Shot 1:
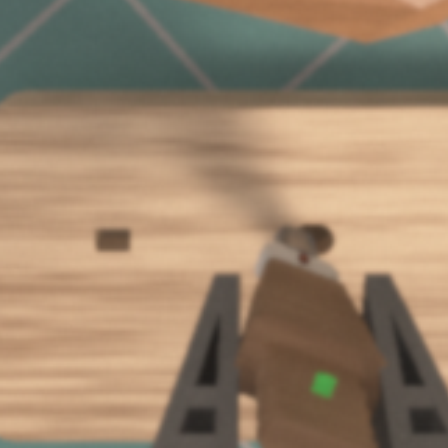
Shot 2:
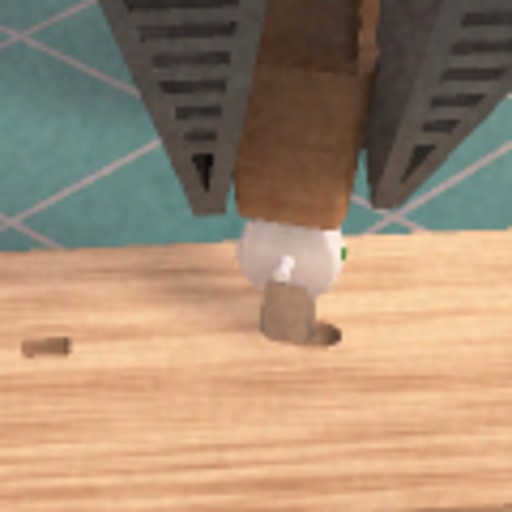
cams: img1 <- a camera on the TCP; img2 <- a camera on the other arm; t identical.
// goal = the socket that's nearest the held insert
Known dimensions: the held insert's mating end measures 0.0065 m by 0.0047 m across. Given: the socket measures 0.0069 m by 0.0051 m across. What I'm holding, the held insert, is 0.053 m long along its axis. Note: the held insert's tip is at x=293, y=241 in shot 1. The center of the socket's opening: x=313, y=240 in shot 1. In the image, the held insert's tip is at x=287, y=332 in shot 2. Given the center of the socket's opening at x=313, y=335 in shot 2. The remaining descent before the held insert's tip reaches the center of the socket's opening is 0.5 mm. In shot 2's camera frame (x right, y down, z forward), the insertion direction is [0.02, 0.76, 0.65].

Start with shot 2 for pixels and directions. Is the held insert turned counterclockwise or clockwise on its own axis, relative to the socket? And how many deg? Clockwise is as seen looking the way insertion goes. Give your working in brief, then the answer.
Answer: Across its tip, its midline runs from x=261, y=328 to x=313, y=336
Matched to the socket, that would run from x=260, y=333 to x=314, y=331
So it's rolled about 21° clockwise
=> Clockwise, 21°
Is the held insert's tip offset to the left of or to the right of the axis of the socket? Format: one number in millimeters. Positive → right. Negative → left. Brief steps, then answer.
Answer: Tip at x=287, y=332, socket at x=313, y=335
Gap along the axis ≈ 0.5 mm
Pushed straight in, it lands at x=287, y=336
Its miss has a component of 25.9 px left
Scale that way ≈ 8.36 px/mm
Offset = 25.9 / 8.36 = 3.1 mm
=> -3.1
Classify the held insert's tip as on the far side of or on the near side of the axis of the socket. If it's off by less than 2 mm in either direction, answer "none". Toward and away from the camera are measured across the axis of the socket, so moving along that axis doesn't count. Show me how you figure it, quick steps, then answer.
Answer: Shot 2: tip at x=287, y=332, socket at x=313, y=335
Shot 1: tip at x=293, y=241, socket at x=313, y=240
Let g be the gap along the axis, d the offset away from shot 2's camera, and s the offset to the right in shot 2
s ≈ -3.1 mm
In shot 2 it looks 0.2 mm out along the axis: 0.82 g + 0.58 d = 0.2
In shot 1 it looks -0.3 mm out along the axis: 0.39 g - 0.87 d + 0.29 s = -0.3
Solving: g = 0.6 mm, d = -0.4 mm
=> none
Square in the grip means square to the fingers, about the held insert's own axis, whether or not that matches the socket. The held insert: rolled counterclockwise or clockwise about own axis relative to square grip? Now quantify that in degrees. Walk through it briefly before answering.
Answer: Across its tip, its midline runs from x=261, y=328 to x=313, y=336
Square in the fingers, that would run from x=260, y=333 to x=314, y=331
So it's rolled about 21° clockwise
=> Clockwise, 21°
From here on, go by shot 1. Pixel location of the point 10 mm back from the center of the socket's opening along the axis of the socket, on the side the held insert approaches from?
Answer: x=317, y=267
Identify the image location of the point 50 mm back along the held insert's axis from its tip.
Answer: x=316, y=437
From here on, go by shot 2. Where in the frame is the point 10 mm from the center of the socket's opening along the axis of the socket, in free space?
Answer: x=317, y=265
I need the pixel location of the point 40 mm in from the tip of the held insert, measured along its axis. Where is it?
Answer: x=301, y=31
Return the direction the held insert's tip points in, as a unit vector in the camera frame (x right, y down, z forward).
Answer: [0.02, 0.76, 0.65]
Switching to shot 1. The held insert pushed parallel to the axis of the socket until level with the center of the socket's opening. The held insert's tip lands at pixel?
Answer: x=293, y=239
